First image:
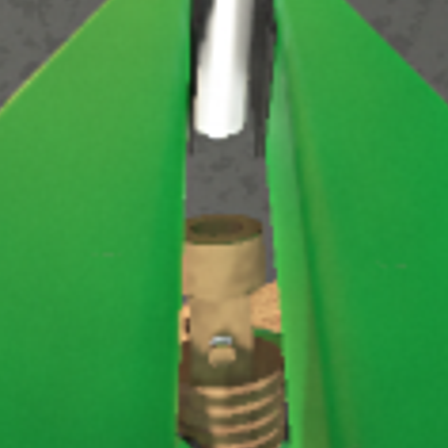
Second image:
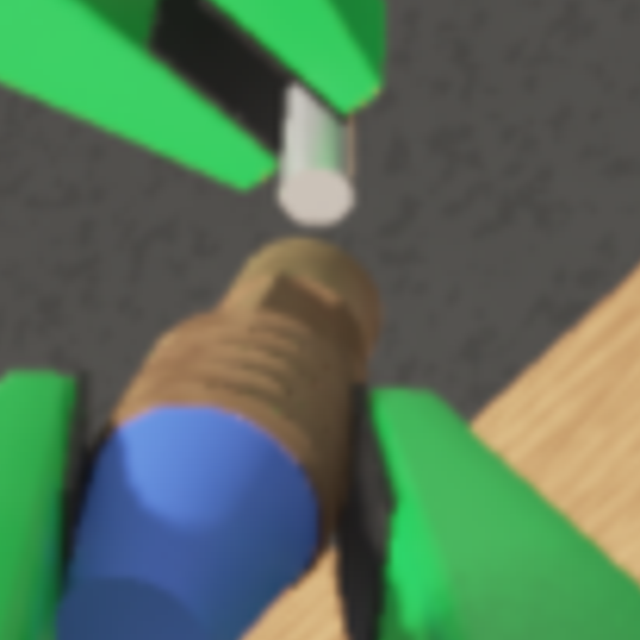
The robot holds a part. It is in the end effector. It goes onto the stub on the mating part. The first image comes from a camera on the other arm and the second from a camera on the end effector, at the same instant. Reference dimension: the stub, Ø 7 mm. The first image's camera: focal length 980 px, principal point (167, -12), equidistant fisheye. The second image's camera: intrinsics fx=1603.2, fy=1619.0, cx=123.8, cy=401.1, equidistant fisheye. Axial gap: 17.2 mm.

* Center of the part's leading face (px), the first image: (217, 227)
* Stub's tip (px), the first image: (217, 121)
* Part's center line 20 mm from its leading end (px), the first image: (222, 354)
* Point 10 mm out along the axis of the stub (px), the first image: (212, 182)
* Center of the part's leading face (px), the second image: (309, 308)
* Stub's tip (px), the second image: (316, 196)
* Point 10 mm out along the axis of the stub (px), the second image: (311, 265)
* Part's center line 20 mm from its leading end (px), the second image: (254, 412)
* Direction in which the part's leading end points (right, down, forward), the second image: [0.31, -0.45, 0.83]
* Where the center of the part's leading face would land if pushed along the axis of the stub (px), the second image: (317, 185)
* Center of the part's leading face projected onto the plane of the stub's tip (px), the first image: (225, 125)

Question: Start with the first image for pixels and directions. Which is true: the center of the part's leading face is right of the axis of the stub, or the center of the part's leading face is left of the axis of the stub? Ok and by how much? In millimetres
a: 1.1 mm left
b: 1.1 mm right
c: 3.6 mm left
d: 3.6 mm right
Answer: b

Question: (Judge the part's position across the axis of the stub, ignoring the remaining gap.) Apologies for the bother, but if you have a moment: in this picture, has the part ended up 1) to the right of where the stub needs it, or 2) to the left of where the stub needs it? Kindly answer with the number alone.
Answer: 1

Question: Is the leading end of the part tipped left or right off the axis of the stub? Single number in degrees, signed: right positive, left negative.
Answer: -7

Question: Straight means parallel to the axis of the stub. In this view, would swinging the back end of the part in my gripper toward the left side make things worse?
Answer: No

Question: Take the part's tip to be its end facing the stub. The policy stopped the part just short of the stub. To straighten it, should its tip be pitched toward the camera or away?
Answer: Its tip should be pitched toward the camera.

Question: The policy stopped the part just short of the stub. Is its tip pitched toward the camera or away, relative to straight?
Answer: Its tip is pitched away from the camera.

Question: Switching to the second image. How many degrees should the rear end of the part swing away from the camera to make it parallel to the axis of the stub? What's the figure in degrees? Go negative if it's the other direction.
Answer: 18
